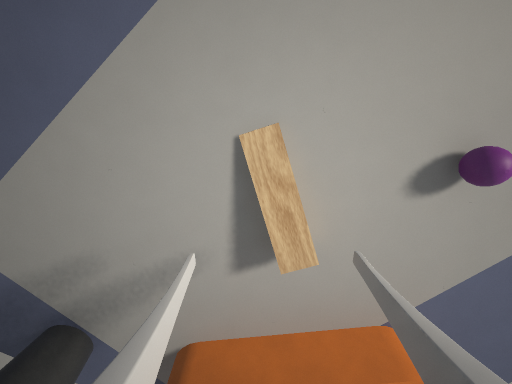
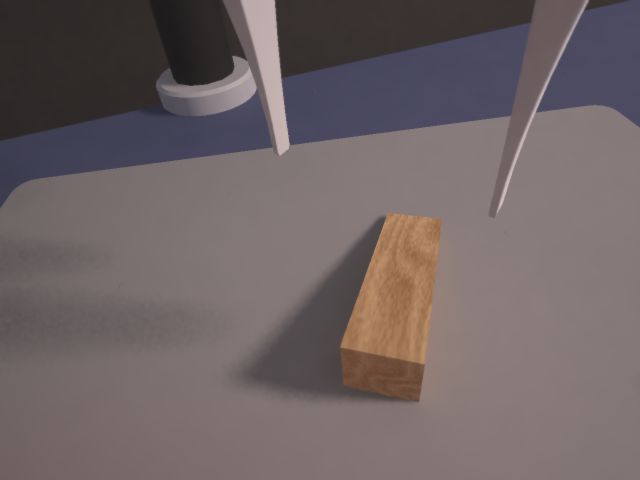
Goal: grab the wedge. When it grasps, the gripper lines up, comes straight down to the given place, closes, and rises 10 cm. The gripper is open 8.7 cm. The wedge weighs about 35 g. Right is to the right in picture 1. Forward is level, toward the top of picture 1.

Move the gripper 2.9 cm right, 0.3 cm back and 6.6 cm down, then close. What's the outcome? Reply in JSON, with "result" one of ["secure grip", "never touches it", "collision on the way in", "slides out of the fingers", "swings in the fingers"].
{"result": "secure grip"}
